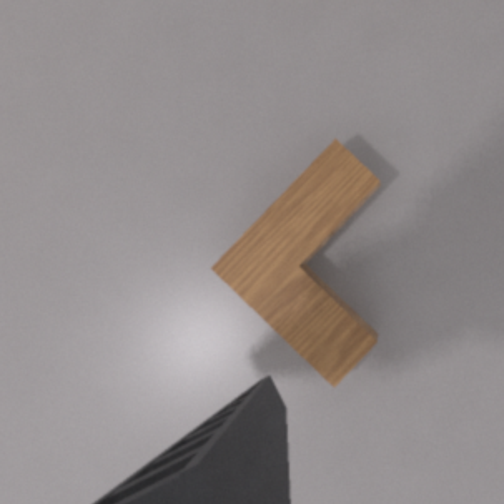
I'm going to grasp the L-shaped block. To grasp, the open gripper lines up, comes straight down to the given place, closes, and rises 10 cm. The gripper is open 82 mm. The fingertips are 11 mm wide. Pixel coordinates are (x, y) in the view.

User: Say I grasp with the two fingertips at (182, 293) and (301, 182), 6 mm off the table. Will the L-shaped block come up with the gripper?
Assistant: No.
